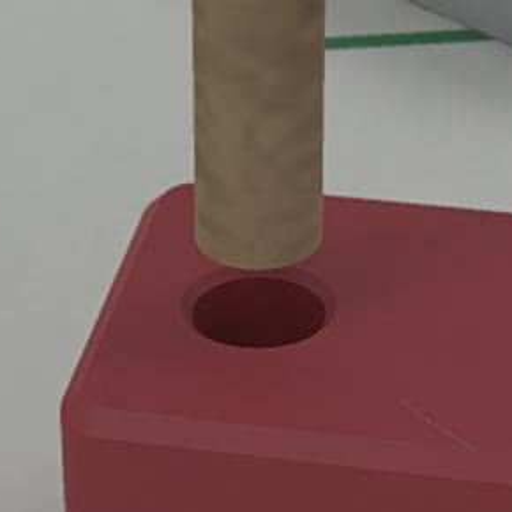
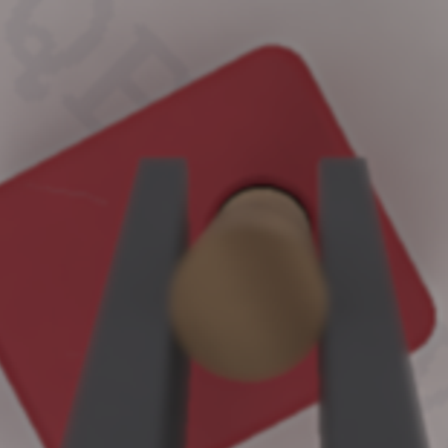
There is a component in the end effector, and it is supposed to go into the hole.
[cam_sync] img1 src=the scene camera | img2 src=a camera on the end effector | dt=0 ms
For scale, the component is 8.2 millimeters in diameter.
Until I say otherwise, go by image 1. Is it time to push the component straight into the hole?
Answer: Yes. It's lined up and straight, so guide it straight in.
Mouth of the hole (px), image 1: (258, 304)
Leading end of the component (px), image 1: (258, 235)
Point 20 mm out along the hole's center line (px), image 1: (258, 31)
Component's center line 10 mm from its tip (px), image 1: (258, 98)
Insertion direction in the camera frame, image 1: [0.04, 0.77, 0.64]
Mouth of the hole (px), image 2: (262, 233)
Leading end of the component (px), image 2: (261, 236)
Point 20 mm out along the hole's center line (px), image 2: (259, 246)
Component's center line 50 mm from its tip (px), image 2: (253, 279)
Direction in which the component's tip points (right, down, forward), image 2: [0.00, -0.01, 1.00]
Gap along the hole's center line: 5 mm
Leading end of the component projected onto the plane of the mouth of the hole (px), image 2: (262, 233)
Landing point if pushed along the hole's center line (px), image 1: (258, 304)
